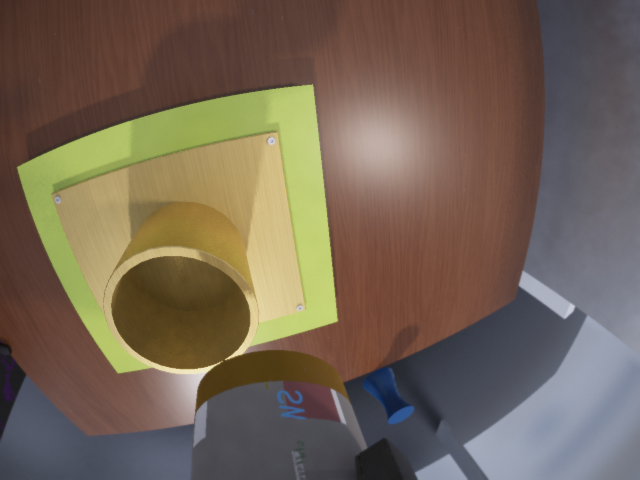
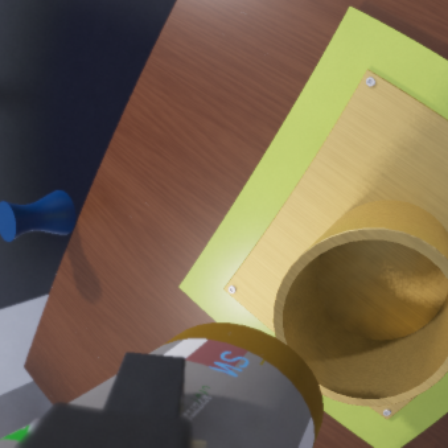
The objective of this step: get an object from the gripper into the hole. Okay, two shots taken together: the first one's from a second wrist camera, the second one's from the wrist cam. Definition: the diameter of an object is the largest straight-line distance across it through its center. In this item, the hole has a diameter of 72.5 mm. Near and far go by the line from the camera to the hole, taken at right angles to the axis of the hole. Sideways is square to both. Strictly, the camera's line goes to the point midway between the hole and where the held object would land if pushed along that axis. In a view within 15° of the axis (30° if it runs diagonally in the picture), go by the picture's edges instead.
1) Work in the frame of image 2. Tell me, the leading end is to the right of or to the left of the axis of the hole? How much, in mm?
Left, 28.6 mm

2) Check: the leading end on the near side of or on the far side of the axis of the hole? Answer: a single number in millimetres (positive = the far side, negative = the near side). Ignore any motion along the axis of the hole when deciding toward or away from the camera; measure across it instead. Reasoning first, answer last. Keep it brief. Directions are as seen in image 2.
Image 2: leading end at [235, 399], hole at [367, 326]
Image 1: leading end at [270, 397], hole at [179, 321]
Let g be the gap along the axis, d the offset away from image 2's camera, and s the offset to the right in image 2
s ≈ -28.6 mm
In image 2 it looks 39.4 mm out along the axis: 0.46 g + 0.87 d + 0.17 s = 39.4
In image 1 it looks 29.0 mm out along the axis: 0.64 g - 0.49 d - 0.6 s = 29.0
Solving: g = 40.9 mm, d = 29.3 mm
=> 29.3

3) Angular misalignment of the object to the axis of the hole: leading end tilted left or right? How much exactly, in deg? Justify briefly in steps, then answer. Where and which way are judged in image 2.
Leading end at [235, 399]
20 mm back along its center line: [210, 429]
If it were straight, that would be at [205, 430]
The difference has a component of 3.3 px right
At about 3.11 px/mm, that's 3.3 / 3.11 = 1.1 mm
Its tail end leans asin(1.1 / 20) = 3° that way, so its leading end points left
=> Left, 3°

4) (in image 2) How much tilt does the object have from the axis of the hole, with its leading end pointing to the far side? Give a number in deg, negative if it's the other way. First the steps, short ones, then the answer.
If it were straight, the object would be seen about 45° from end-on
It's seen about 39° from end-on
Its tail end leans 45 - 39 = 6° to the near side, so its leading end points to the far side
=> 6
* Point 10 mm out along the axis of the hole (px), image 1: [178, 334]
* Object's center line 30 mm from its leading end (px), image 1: [279, 457]
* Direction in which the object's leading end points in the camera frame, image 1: [-0.21, -0.40, 0.89]
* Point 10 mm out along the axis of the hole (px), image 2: [363, 338]
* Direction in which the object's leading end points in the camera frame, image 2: [0.45, 0.08, 0.89]
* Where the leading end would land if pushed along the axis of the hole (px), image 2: [278, 348]
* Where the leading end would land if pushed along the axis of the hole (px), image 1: [255, 336]
